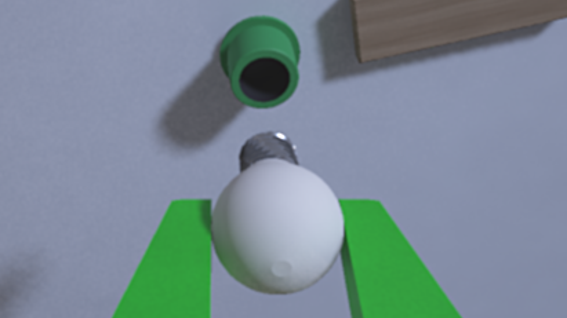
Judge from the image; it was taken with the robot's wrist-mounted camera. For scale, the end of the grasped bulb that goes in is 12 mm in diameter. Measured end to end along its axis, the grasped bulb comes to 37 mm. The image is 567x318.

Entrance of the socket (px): (264, 80)
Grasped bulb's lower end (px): (267, 156)
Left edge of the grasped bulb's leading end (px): (239, 160)
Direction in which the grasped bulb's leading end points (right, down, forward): [0.00, -0.51, 0.86]
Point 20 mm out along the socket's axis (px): (272, 123)
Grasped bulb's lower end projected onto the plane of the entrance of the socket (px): (252, 64)
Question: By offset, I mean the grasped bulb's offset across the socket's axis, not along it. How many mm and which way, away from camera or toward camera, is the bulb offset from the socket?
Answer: 5 mm toward the camera.
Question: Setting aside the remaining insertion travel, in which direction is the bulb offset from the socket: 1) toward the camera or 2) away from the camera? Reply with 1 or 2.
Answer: 1
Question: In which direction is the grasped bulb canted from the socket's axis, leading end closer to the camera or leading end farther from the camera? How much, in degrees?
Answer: Farther, 8°
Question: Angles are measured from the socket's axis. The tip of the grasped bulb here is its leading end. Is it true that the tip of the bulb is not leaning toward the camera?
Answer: Yes
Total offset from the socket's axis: 6 mm
